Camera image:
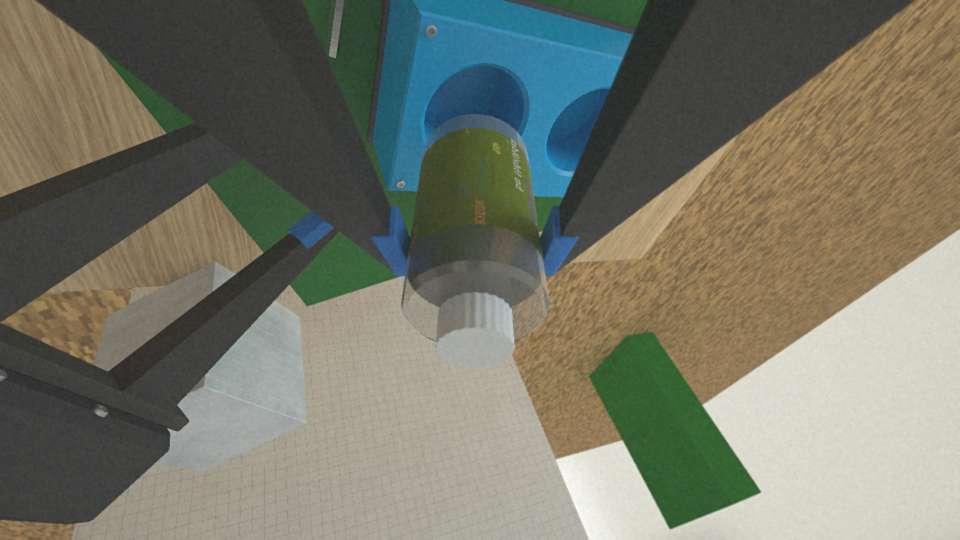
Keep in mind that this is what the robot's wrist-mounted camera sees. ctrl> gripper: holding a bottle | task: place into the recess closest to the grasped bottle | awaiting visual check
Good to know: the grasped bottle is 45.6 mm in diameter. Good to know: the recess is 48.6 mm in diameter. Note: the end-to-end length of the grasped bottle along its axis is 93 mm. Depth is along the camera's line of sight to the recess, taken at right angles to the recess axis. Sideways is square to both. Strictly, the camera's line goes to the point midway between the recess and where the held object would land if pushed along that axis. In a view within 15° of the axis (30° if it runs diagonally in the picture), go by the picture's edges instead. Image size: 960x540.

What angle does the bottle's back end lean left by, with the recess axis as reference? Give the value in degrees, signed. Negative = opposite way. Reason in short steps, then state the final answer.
Leading end at [475, 160]
50 mm back along its center line: [475, 242]
If it were straight, that would be at [517, 240]
The difference has a component of 36.8 px left
At about 2.77 px/mm, that's 36.8 / 2.77 = 13.3 mm
Its back end leans asin(13.3 / 50) = 15° that way, so its leading end points right
Answer: 15

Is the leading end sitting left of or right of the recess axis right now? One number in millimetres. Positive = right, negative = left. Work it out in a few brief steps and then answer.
Leading end at [475, 160], recess at [476, 121]
Gap along the axis ≈ 21.4 mm
Pushed straight in, it lands at [460, 134]
Its miss has a component of 20.0 px left
Scale that way ≈ 2.18 px/mm
Offset = 20.0 / 2.18 = 9.2 mm
Answer: -9.2

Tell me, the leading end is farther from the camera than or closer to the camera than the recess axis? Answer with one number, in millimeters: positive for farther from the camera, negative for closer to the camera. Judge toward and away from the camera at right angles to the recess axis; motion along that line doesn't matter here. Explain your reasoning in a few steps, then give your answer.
Leading end at [475, 160], recess at [476, 121]
Gap along the axis ≈ 21.4 mm
Pushed straight in, it lands at [460, 134]
Its miss has a component of 2.2 px farther from the camera
Scale that way ≈ 1.83 px/mm
Offset = 2.2 / 1.83 = 1.2 mm
Answer: 1.2

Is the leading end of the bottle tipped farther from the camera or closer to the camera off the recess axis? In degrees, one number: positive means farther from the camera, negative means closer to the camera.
10

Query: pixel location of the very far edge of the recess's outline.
[495, 157]

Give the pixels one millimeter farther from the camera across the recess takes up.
1.8

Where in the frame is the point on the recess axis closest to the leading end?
[492, 147]
